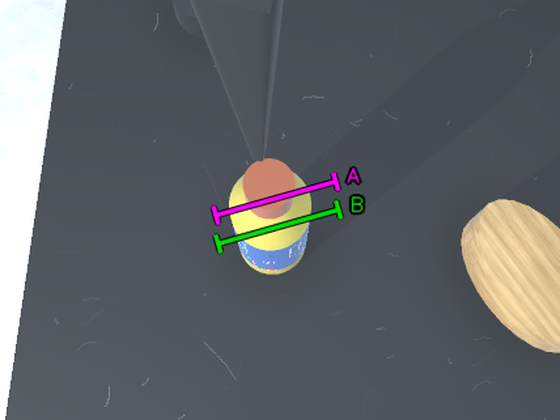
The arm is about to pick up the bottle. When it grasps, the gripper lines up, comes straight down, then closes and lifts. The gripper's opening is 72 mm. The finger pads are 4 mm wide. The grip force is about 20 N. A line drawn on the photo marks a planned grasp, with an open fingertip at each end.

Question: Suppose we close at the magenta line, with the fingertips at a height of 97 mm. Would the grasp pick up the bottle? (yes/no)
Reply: yes
